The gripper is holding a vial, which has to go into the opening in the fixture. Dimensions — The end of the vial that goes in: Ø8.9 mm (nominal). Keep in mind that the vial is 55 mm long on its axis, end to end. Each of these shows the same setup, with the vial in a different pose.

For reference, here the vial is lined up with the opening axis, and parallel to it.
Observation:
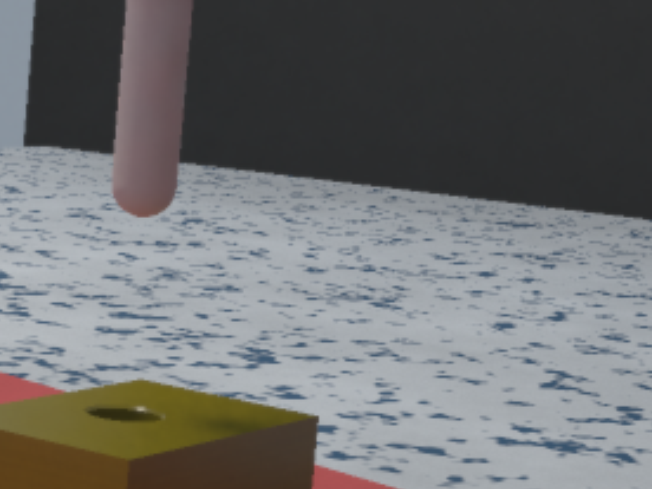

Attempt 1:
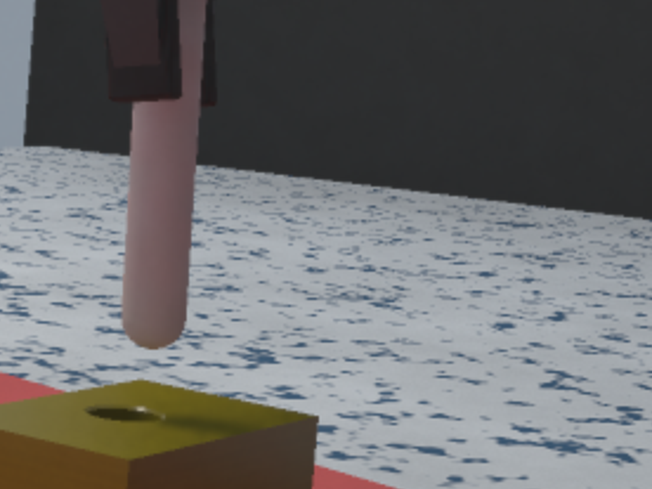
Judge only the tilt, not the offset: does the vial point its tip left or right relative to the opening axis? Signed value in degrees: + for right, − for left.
1
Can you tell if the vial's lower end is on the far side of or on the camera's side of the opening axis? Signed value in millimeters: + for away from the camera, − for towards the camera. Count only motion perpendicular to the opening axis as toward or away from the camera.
-1
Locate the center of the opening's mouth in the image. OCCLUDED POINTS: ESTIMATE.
(124,413)
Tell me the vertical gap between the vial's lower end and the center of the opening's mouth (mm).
9

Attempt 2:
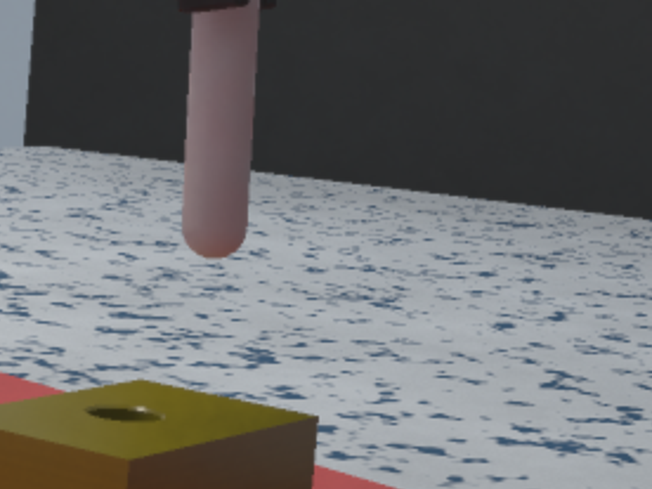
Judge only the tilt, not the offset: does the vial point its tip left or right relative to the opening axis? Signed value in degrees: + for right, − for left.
2
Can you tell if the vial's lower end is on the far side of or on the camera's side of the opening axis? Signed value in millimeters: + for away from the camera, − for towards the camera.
-3
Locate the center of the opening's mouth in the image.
(124,413)
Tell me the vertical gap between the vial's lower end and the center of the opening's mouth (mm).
23

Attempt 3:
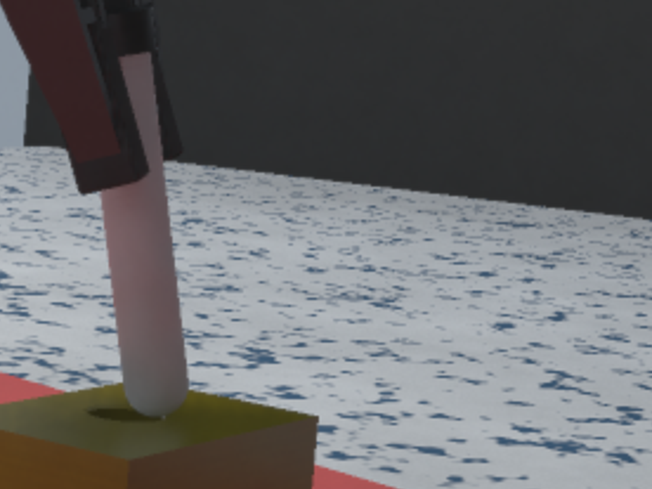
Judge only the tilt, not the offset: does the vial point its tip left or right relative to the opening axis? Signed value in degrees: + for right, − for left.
11
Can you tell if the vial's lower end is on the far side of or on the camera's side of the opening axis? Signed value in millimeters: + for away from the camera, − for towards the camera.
-1
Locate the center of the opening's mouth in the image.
(124,413)
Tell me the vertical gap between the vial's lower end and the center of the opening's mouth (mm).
0

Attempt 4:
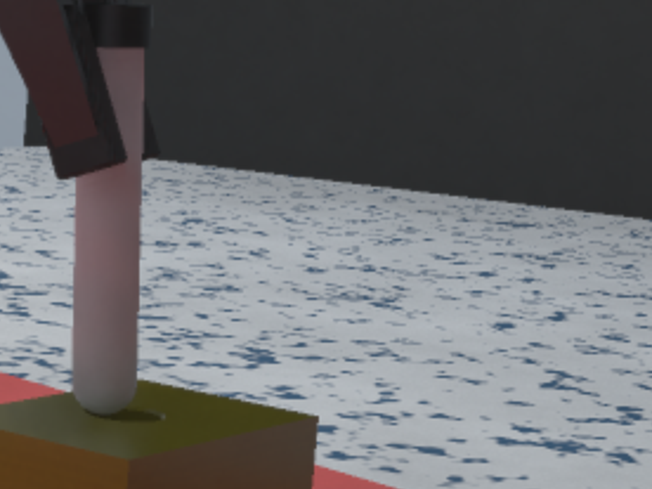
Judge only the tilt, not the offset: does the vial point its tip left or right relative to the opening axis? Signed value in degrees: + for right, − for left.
4
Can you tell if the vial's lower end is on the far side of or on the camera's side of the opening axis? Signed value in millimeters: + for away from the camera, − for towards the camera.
-2
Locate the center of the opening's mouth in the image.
(124,413)
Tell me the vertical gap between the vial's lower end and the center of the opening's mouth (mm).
0

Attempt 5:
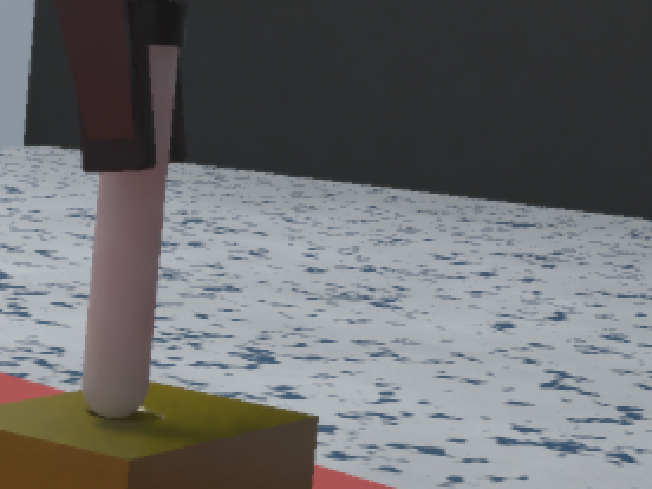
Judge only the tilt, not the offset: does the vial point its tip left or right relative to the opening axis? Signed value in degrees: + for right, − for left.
0
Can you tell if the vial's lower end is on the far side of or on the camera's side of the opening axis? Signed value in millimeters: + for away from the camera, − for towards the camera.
-8
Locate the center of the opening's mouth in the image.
(124,413)
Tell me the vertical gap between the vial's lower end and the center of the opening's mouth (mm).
1
